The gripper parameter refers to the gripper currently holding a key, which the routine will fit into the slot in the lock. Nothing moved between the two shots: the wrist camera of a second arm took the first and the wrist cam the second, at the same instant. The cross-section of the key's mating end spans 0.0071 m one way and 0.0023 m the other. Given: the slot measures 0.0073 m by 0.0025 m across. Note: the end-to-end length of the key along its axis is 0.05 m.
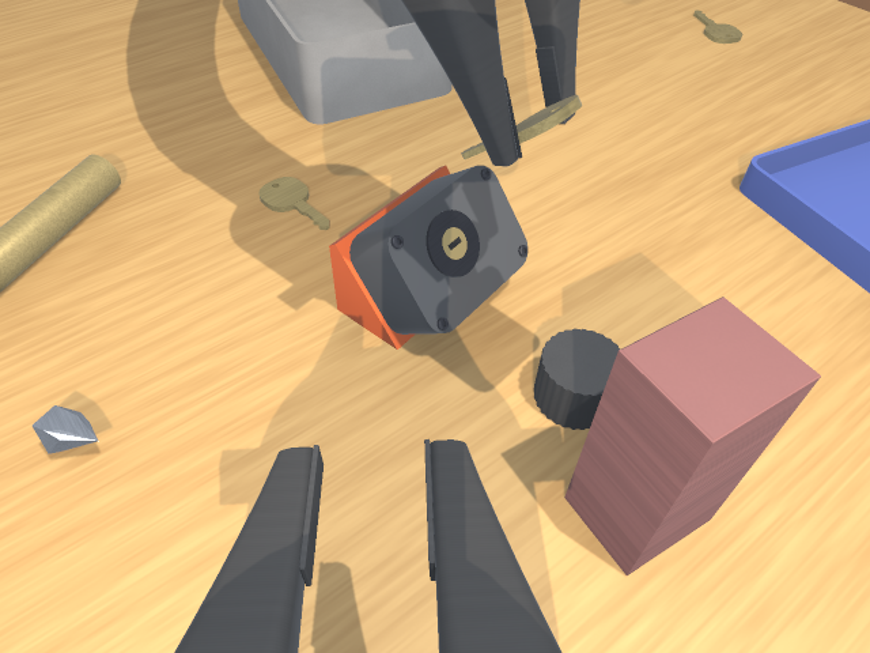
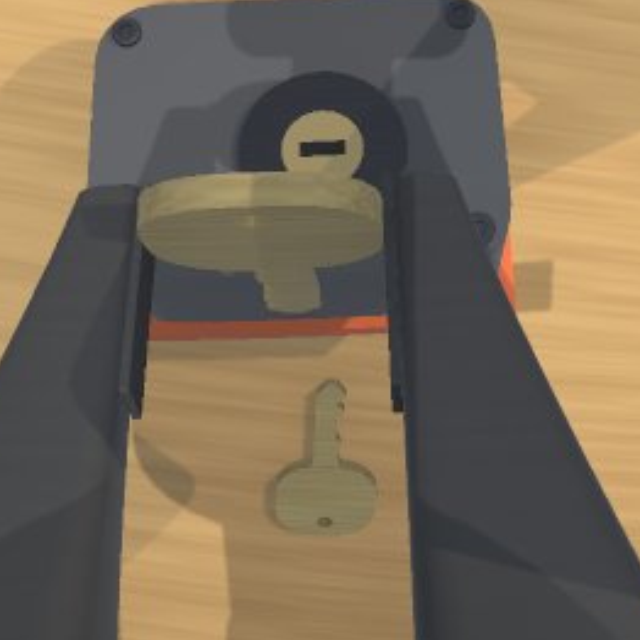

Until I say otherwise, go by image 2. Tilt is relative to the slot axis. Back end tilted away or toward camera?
toward

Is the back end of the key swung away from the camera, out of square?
No

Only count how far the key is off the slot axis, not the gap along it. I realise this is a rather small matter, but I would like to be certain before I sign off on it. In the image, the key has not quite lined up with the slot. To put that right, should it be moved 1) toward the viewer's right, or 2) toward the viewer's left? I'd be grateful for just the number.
1

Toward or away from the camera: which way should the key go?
Away from the camera

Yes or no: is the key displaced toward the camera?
Yes

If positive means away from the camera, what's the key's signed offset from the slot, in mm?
-31 mm
